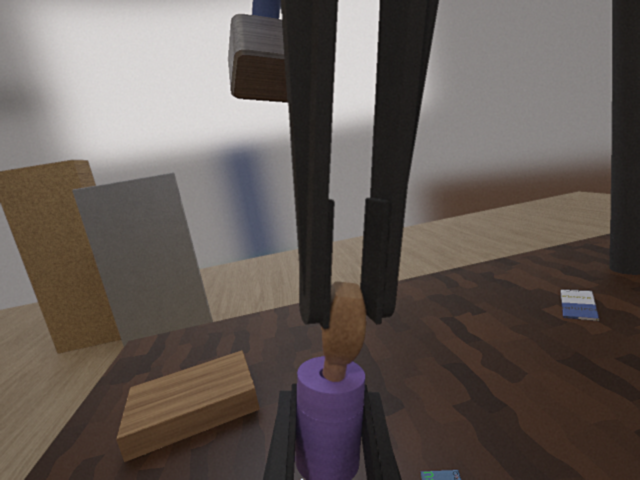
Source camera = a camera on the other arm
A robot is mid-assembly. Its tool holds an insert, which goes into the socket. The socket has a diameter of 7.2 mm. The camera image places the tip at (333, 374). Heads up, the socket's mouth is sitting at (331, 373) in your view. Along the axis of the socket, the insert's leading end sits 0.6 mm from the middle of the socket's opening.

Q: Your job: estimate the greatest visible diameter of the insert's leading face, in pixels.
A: 23 px
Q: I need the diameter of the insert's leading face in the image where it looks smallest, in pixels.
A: 15 px
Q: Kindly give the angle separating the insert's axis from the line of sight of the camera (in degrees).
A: 53°
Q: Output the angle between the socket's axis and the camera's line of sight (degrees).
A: 59°
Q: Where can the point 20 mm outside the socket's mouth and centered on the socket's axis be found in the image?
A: (334, 310)
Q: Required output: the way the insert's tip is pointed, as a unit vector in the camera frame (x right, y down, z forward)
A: [-0.13, 0.95, 0.29]
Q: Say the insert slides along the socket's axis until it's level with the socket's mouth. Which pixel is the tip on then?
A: (333, 376)
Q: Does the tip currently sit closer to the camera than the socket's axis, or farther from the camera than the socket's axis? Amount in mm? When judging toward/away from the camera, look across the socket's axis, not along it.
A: Closer, 1.8 mm
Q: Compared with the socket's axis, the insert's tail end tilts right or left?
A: Right
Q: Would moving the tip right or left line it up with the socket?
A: Left
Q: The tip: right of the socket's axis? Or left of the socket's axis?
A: Right
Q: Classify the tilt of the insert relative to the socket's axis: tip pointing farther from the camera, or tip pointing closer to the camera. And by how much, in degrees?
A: Farther, 6°
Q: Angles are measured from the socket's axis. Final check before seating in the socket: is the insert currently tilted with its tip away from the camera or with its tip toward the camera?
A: It is tilted with its tip 6° away from the camera.
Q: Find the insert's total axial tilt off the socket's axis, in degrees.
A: 8°
